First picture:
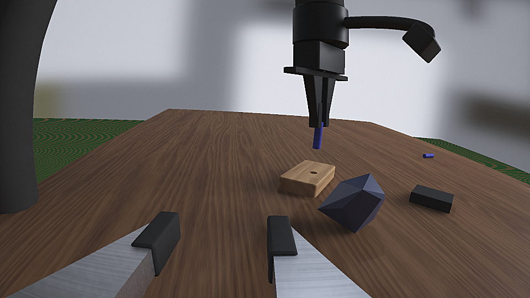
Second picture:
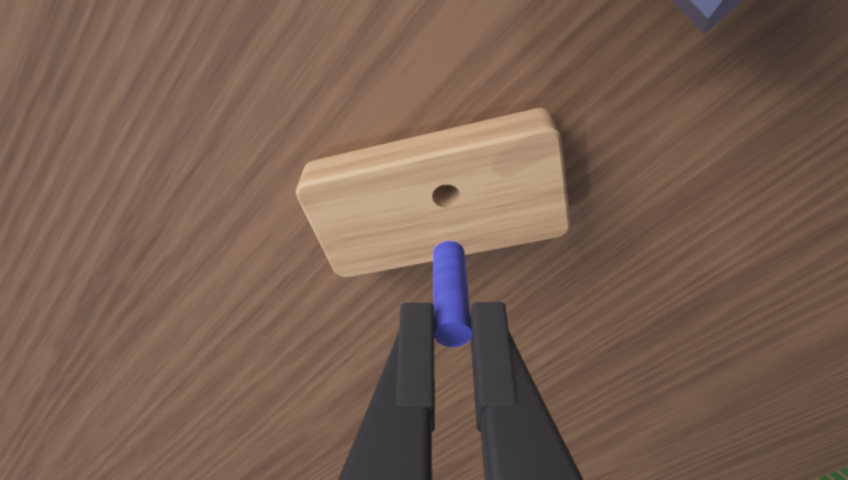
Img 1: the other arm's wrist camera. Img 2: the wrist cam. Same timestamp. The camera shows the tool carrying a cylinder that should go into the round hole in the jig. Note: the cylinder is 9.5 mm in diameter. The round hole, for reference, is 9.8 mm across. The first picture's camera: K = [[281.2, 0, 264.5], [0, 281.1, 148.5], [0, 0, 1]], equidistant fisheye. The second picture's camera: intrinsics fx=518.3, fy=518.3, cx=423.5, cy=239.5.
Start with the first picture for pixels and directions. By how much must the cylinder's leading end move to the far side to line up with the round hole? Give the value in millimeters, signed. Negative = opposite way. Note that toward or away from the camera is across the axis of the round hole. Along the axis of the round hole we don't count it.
0.1
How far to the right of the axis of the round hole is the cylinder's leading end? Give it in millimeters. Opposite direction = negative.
0.0
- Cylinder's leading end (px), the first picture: x=316, y=148
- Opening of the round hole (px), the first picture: x=313, y=172
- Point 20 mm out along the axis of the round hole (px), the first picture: x=315, y=156
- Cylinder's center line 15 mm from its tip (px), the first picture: x=317, y=136
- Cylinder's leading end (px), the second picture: x=449, y=253
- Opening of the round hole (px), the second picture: x=446, y=196
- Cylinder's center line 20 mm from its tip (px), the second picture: x=451, y=301
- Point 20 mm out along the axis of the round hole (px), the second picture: x=447, y=231
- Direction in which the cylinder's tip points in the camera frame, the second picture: [0.01, -0.63, 0.78]
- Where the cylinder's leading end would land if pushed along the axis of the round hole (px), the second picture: x=446, y=196
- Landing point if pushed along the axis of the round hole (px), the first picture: x=313, y=172
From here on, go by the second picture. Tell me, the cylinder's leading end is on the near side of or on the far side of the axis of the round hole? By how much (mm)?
0.0 mm
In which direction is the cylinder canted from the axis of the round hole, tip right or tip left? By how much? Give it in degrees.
0 degrees
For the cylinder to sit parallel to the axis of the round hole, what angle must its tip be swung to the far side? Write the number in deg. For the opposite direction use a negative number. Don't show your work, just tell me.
0
